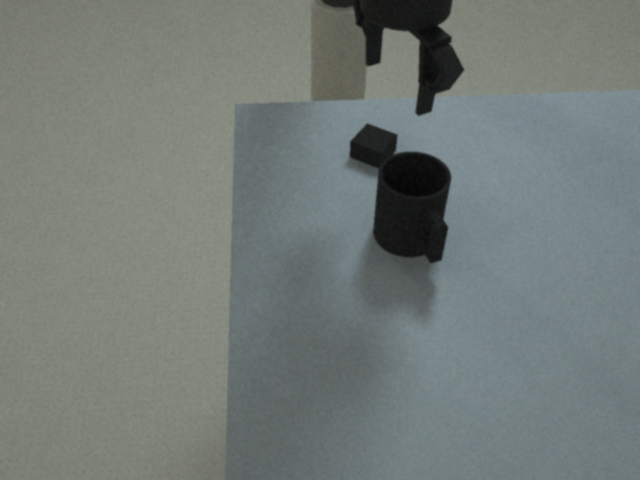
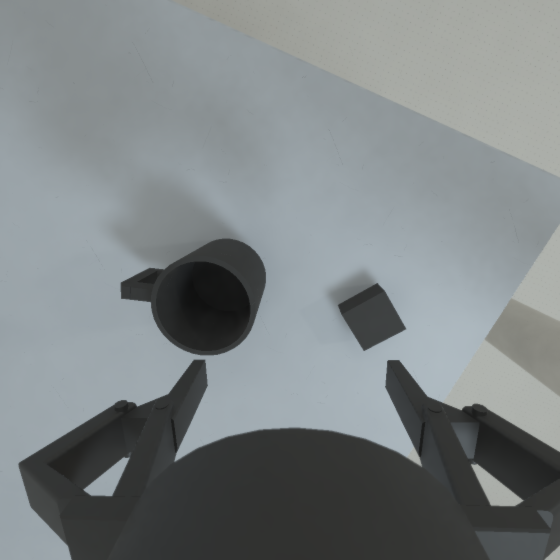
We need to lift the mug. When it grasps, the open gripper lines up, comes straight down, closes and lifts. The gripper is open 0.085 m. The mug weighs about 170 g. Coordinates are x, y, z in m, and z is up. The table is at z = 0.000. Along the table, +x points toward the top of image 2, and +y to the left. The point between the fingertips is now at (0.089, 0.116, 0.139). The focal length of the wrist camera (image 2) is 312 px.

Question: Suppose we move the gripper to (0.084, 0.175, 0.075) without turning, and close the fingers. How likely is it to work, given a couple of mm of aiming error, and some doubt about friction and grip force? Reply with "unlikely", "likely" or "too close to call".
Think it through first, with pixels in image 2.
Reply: Open fingertips: (146, 325) and (269, 325)
Their height above the table: 0.075 m
Way in: clear.
The fingers overlap it by 0.005 m from their tips.
Width at the pads: 0.066 m
Once gripped, the pads press on it about 20° from head-on.
Weight: about 170 g
Center of mass: (211, 287), 0.017 m horizontally from the middle of where it's gripped
The pads can hold that.
Answer: likely

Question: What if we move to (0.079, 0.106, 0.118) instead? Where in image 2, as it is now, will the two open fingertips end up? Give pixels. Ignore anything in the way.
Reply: (235, 368) and (393, 369)

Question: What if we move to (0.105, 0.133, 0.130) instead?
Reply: (175, 332) and (348, 332)
